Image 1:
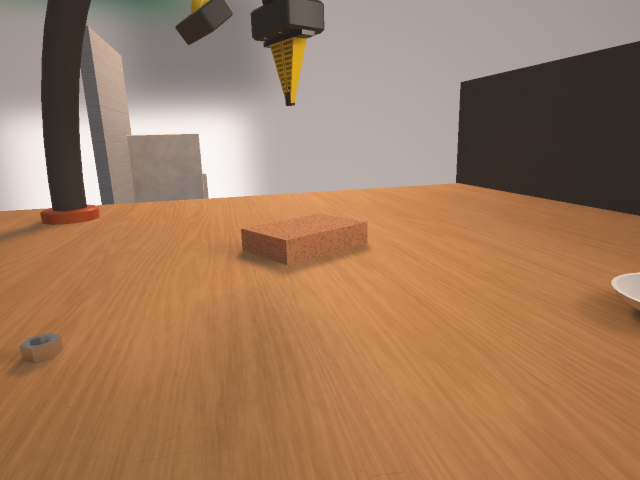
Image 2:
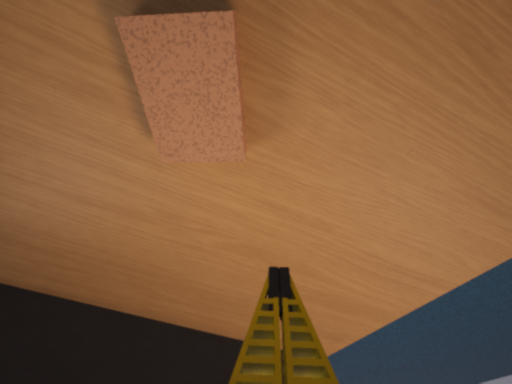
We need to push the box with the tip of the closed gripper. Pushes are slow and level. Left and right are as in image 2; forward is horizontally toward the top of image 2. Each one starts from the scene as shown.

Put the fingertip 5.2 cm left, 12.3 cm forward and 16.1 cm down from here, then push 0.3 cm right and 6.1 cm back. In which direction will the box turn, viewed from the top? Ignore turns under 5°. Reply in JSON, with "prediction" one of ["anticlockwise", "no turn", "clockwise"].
{"prediction": "clockwise"}

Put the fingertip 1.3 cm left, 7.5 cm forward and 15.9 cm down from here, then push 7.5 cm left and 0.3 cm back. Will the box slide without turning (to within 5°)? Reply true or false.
false

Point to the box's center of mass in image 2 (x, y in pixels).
[194, 96]

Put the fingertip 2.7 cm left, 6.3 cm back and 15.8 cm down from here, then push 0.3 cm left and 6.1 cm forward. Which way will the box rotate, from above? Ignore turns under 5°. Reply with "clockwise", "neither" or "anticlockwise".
anticlockwise

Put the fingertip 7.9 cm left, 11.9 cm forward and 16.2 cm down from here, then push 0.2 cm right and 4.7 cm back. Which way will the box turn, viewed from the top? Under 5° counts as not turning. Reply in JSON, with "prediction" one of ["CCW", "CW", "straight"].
{"prediction": "straight"}

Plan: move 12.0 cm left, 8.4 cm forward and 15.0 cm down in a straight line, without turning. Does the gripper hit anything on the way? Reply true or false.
true

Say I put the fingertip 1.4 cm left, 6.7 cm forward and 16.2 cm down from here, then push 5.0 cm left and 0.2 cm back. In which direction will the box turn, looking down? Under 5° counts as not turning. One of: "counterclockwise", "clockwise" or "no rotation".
counterclockwise

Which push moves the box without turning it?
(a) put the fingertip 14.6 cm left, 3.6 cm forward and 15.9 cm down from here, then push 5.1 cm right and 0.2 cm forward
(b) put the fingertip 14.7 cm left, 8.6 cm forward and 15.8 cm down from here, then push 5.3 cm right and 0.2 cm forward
(a)

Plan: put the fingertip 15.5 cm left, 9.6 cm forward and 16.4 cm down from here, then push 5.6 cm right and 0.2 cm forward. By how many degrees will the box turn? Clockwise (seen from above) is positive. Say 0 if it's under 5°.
18

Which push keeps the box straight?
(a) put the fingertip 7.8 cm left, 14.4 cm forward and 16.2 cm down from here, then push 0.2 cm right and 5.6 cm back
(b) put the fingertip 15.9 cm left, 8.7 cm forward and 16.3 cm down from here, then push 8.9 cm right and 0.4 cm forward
(a)

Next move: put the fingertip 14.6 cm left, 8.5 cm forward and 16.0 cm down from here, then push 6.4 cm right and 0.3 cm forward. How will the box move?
It slides, and turns clockwise by about 30° (seen from above).

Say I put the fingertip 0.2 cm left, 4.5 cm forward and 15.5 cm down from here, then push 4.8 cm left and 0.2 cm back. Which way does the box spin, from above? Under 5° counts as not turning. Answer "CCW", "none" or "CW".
none

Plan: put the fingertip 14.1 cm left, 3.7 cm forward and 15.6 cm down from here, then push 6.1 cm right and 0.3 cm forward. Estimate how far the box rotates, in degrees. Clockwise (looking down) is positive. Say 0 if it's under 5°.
0

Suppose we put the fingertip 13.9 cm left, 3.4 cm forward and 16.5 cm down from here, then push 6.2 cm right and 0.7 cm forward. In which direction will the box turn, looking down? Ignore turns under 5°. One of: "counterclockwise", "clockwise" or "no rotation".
no rotation
